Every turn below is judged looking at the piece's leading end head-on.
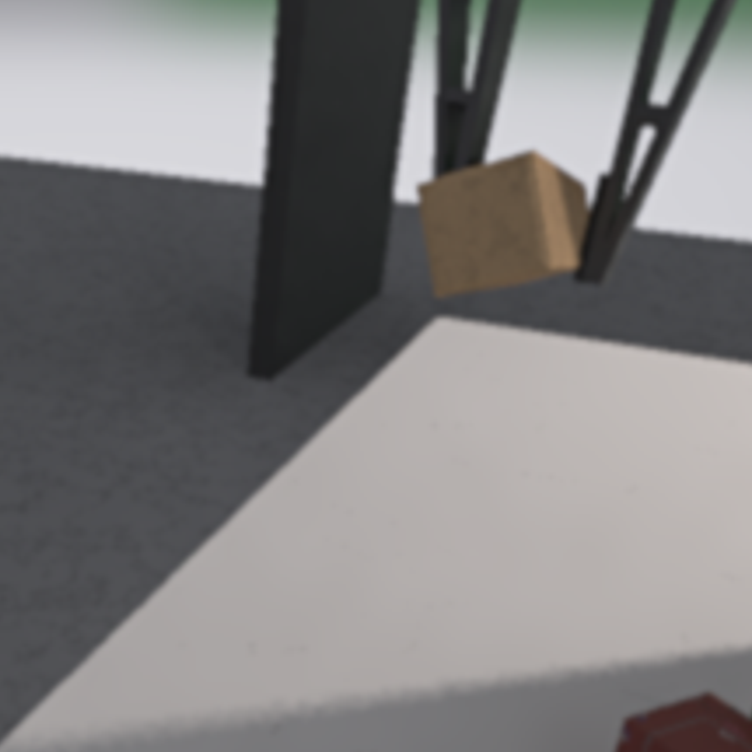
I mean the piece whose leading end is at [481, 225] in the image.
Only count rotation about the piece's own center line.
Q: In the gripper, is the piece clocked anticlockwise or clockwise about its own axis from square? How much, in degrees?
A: 22.2° anticlockwise
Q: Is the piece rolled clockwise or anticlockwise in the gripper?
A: anticlockwise
